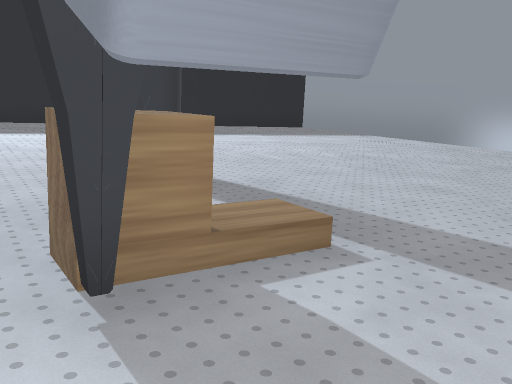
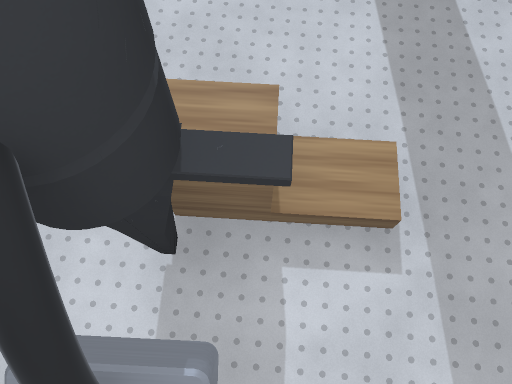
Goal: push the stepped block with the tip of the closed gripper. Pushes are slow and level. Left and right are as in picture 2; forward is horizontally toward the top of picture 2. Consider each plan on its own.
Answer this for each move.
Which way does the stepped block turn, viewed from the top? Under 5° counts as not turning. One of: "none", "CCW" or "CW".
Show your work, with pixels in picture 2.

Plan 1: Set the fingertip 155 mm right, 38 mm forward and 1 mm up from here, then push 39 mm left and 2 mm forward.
Center of mass: (250, 163)
Path: (423, 186) to (360, 182)
The line of the push goes through the center of mass.
That leaves almost no lever to turn it.
Answer: none

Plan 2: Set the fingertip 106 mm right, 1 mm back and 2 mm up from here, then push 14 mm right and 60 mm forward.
Center of mass: (250, 163)
Path: (351, 247) to (365, 154)
Looking along the push, its line passes 68 mm right of the center of mass.
Pushing on the right turns it counterclockwise.
Answer: CCW

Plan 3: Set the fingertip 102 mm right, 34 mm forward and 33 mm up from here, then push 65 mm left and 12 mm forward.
Center of mass: (250, 163)
Path: (350, 170) to (231, 151)
The line of the push goes through the center of mass.
That leaves almost no lever to turn it.
Answer: none

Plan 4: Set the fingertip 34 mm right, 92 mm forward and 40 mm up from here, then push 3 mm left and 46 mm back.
Center of mass: (250, 163)
Path: (227, 74) to (220, 145)
Looking along the push, its line passes 16 mm right of the center of mass.
Pushing on the right turns it counterclockwise.
Answer: CCW

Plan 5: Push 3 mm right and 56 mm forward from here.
Center of mass: (250, 163)
Path: (170, 246) to (182, 160)
Looking along the push, its line passes 44 mm left of the center of mass.
Pushing on the left turns it clockwise.
Answer: CW

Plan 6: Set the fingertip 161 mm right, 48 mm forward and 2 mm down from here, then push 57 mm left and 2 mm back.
Center of mass: (250, 163)
Path: (430, 173) to (340, 175)
The line of the push goes through the center of mass.
That leaves almost no lever to turn it.
Answer: none
